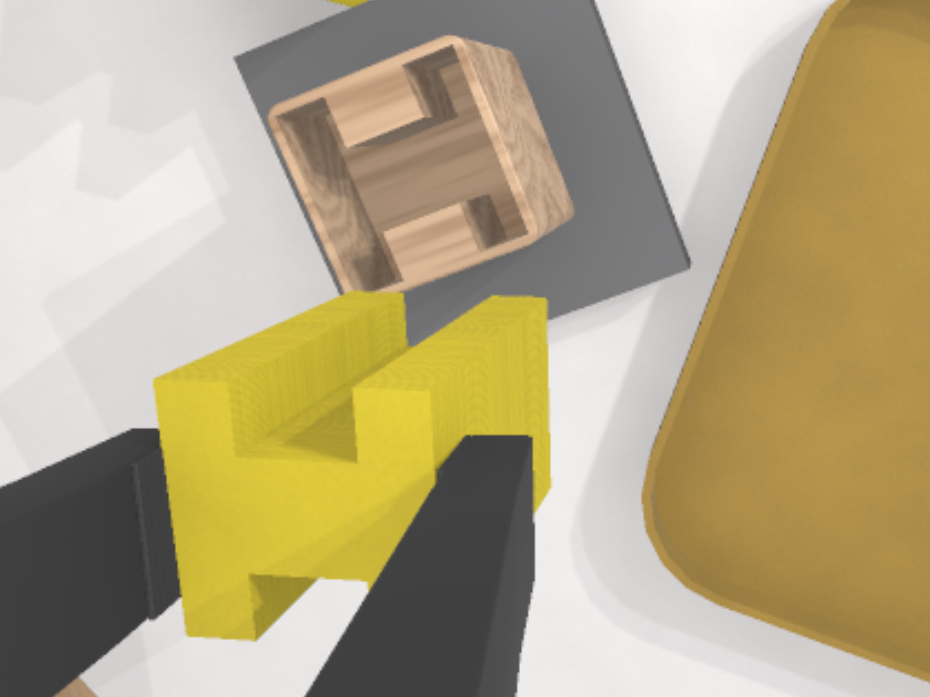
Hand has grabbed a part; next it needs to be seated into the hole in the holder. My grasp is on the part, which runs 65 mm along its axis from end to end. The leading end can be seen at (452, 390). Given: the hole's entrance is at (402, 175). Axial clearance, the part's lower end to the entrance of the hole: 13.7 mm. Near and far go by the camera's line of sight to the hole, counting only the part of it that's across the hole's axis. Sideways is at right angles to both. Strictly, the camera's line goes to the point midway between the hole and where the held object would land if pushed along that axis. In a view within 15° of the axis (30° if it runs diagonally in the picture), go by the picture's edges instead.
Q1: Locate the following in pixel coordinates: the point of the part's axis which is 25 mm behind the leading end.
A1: (406, 430)

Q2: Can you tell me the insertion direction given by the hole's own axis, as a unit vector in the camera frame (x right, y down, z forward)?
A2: [0.06, -0.25, 0.97]

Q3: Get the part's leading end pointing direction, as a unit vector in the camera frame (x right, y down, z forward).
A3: [0.11, -0.27, 0.96]

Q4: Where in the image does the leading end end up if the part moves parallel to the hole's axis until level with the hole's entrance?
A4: (470, 374)

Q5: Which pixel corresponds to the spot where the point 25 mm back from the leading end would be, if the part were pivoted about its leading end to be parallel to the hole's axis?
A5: (414, 427)

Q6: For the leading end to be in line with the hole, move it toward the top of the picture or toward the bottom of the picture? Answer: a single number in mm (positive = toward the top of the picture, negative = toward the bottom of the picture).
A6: 42

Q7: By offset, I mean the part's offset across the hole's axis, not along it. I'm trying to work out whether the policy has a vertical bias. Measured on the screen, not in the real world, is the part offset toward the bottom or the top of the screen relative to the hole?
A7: Bottom

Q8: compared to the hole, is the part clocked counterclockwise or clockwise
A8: clockwise

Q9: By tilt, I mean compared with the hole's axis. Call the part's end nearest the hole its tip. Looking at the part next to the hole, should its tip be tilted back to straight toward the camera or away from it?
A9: Its tip should be tilted back away from the camera.

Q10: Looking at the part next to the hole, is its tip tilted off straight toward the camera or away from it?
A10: Its tip is tilted off toward the camera.
